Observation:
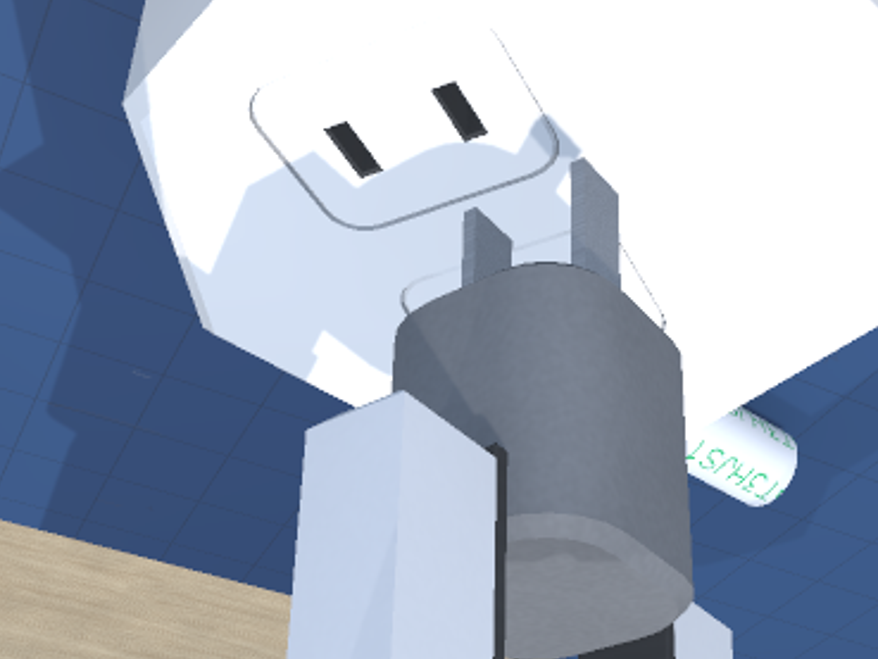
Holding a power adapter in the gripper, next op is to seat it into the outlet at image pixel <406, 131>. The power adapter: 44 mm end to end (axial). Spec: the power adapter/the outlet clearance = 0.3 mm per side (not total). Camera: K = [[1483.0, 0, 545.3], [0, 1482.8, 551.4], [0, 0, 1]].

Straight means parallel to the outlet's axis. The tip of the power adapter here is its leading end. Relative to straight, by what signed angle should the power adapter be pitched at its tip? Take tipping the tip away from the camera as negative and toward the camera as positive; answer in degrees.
-4°
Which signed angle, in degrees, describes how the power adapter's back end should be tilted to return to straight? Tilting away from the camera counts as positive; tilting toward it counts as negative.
-4°
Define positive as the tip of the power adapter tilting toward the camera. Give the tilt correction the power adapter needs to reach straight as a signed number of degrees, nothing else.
-4
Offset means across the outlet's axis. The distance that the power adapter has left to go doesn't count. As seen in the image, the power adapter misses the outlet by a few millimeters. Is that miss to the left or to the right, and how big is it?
To the right, 14 mm
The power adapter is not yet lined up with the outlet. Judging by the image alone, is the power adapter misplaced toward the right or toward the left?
Toward the right
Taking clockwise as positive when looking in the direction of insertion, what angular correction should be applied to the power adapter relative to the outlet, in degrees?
9°
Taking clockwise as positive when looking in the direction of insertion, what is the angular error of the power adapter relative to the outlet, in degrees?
-9°
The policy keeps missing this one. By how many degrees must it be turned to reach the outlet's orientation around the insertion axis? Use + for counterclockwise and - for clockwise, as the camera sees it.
-9°
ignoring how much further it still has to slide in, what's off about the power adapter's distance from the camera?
it's too close
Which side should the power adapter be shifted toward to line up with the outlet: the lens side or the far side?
the far side
